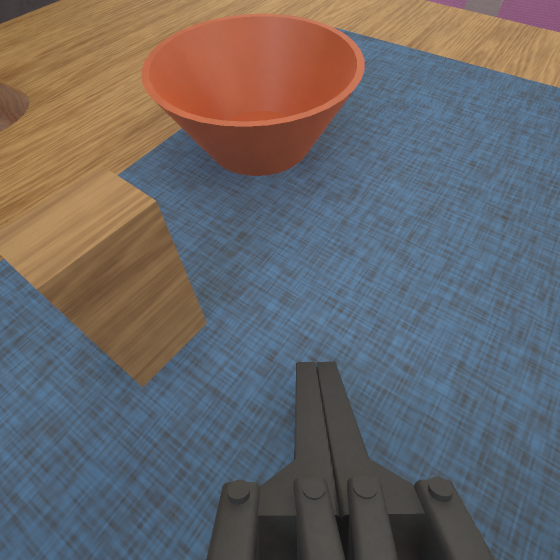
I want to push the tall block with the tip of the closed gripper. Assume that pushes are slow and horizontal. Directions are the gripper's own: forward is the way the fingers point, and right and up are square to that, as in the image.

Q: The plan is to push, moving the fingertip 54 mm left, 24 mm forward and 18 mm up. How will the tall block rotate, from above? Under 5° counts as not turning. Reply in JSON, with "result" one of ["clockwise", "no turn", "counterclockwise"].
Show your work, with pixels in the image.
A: The push goes from (315, 383) to (174, 310).
In the image, it goes mostly left.
The center of mass is at (125, 292). Projected to the push's height, it's at (151, 328).
The push's line passes above the center of mass.
Pushing left, above the center of mass, turns it counterclockwise.
Answer: {"result": "counterclockwise"}

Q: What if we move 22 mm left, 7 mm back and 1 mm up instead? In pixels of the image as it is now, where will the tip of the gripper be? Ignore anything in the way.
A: (251, 394)
